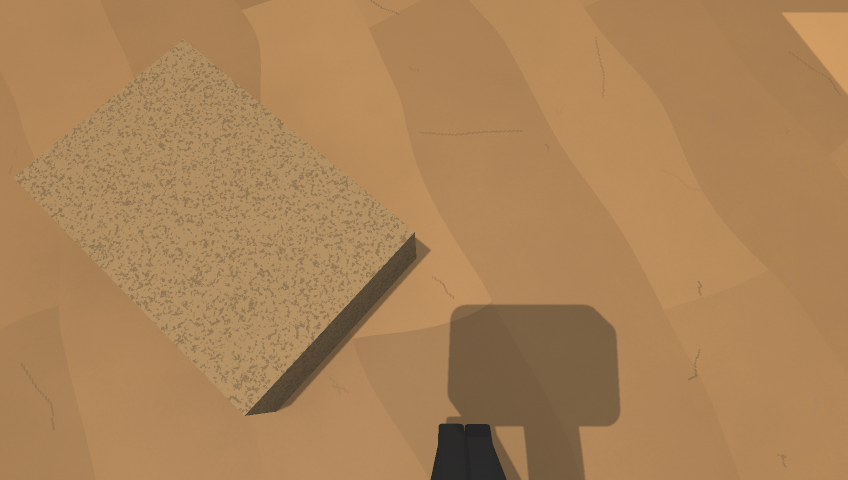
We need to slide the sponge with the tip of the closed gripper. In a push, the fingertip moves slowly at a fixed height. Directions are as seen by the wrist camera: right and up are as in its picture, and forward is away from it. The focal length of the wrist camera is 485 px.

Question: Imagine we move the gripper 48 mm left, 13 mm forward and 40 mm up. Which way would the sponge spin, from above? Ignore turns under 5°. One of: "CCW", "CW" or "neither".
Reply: neither

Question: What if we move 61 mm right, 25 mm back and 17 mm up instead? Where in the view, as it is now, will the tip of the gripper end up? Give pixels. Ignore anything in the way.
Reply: [756, 403]
